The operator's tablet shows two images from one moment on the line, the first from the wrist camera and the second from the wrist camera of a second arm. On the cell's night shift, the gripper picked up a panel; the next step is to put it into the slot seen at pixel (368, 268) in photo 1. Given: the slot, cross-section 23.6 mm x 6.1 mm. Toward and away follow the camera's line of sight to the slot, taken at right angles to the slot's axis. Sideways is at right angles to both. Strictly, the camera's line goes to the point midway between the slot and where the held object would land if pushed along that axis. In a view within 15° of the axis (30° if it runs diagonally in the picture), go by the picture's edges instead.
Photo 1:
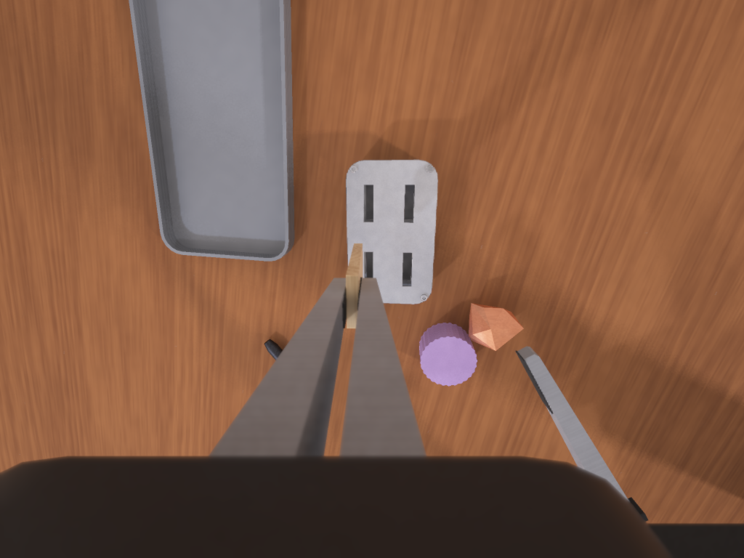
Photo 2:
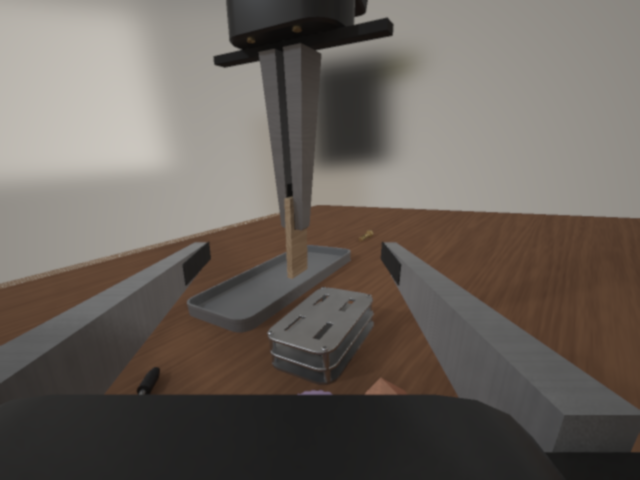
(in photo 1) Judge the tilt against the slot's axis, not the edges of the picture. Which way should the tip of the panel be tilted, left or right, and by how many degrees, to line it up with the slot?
Right, 5 degrees
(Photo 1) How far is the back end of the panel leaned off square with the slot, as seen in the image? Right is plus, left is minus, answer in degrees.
5°
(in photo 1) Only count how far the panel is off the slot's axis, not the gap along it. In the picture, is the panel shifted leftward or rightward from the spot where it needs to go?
It's shifted leftward.
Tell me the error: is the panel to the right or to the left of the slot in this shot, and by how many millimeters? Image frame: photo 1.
To the left, 7.4 millimeters
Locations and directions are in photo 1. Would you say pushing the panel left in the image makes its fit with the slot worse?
Yes
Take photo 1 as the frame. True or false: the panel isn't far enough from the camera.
True
